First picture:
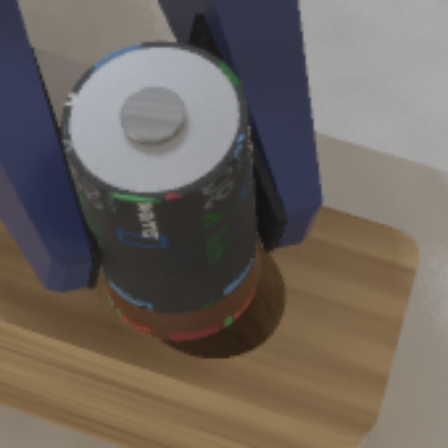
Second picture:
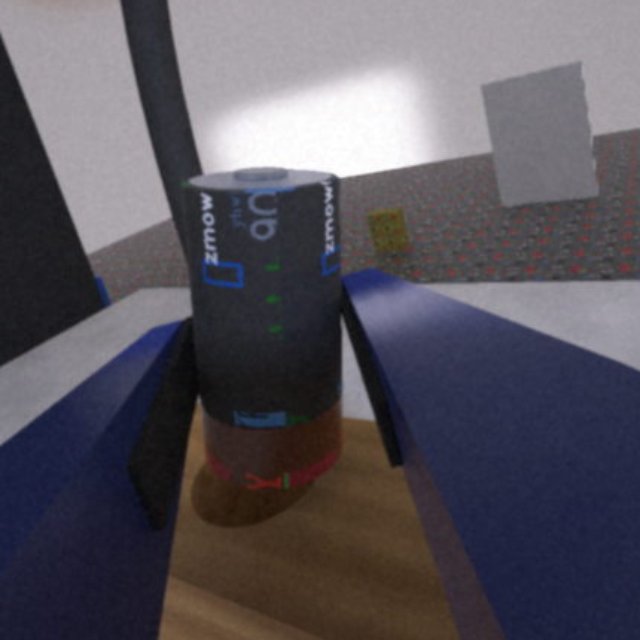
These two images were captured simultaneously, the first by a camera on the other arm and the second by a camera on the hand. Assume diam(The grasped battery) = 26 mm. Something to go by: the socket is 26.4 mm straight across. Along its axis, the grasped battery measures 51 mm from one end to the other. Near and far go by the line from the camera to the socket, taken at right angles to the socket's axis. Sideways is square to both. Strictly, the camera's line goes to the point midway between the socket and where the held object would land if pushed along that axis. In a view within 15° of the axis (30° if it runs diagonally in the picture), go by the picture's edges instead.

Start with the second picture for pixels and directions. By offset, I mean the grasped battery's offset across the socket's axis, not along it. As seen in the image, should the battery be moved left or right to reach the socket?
Left
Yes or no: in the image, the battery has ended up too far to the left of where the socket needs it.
No
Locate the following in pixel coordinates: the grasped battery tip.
(274, 441)
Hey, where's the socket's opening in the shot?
(256, 470)
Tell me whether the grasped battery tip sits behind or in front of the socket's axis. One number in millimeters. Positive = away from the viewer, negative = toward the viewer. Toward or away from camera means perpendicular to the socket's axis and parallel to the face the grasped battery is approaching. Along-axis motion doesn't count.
-2.7
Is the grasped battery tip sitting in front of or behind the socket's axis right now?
In front
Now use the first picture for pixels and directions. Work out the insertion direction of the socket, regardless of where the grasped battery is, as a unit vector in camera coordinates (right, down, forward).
[0.02, 0.46, 0.89]
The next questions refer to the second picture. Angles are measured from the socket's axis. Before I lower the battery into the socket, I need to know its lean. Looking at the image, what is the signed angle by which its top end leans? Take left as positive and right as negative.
-13°
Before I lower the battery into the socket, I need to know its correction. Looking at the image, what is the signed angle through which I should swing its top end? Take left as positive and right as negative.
13°
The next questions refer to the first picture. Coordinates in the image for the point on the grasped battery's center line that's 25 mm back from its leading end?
(168, 201)
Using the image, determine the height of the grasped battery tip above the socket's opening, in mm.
6.3
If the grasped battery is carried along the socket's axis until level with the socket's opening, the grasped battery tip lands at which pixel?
(175, 288)
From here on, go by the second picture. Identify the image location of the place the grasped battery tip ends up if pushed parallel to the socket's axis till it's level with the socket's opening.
(283, 468)
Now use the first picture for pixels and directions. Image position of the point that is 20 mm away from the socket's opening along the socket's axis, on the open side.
(229, 231)
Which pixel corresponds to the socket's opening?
(208, 289)
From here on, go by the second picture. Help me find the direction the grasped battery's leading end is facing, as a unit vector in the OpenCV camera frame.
[0.03, 0.97, 0.24]
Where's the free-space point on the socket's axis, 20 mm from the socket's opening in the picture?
(226, 381)
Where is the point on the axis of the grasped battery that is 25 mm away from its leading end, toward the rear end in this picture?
(268, 317)
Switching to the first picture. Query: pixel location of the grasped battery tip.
(180, 270)
